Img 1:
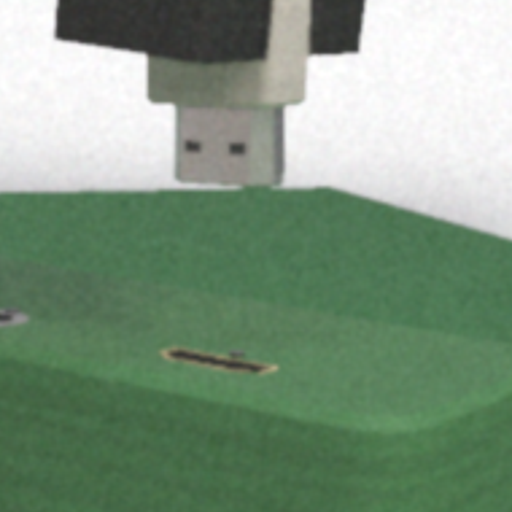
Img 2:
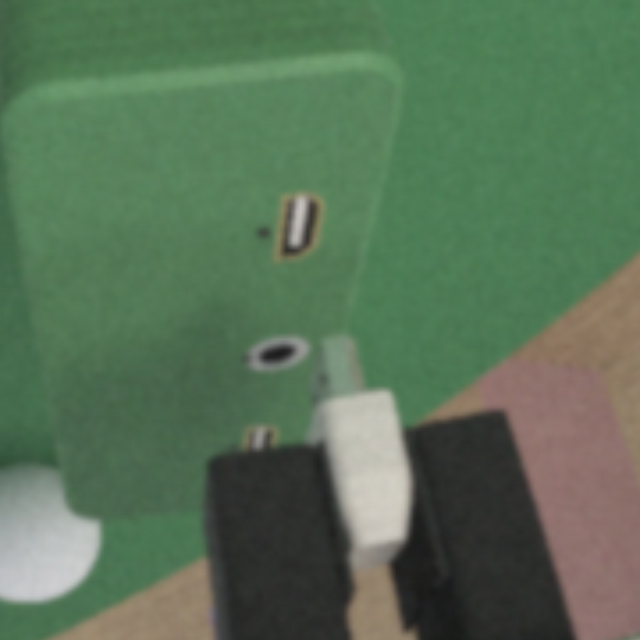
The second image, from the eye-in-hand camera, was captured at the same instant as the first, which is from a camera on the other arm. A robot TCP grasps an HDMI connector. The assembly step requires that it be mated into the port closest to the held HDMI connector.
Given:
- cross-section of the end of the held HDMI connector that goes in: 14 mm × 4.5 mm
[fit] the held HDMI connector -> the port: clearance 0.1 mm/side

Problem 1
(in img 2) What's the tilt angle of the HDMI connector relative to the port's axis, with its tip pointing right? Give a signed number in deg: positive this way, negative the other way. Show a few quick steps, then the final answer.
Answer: Tip at [330, 358]
20 mm back along its center line: [360, 501]
If it were straight, that would be at [361, 498]
The difference has a component of 2.1 px left
At about 8.43 px/mm, that's 2.1 / 8.43 = 0.2 mm
Its tail end leans asin(0.2 / 20) = 1° that way, so its tip points right
=> 1
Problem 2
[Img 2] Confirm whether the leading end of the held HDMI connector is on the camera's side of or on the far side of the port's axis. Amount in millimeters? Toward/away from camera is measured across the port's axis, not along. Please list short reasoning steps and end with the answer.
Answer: Img 2: tip at [330, 358], port at [299, 227]
Img 1: tip at [224, 183], port at [214, 361]
Let g be the gap along the axis, d the offset away from img 2's camera, and s the offset to the right in img 2
s ≈ 0.0 mm
In img 2 it looks 17.8 mm out along the axis: 0.82 g + 0.57 d = 17.8
In img 1 it looks 0.0 mm across the axis (right is positive): -0.95 d - 0.32 s = 0.0
Solving: g = 21.7 mm, d = 0.0 mm
=> 0.0 mm
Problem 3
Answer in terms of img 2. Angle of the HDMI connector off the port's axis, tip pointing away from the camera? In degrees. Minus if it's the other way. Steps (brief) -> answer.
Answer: If it were straight, the HDMI connector would be seen about 63° from end-on
It's seen about 66° from end-on
Its tail end leans 66 - 63 = 3° away from the camera, so its tip points towards the camera
=> -3
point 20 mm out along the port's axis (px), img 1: [224, 196]
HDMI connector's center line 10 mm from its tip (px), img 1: [225, 95]
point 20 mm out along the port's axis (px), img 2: [328, 348]
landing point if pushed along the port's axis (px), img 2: [299, 227]
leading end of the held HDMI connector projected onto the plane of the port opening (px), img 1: [214, 361]
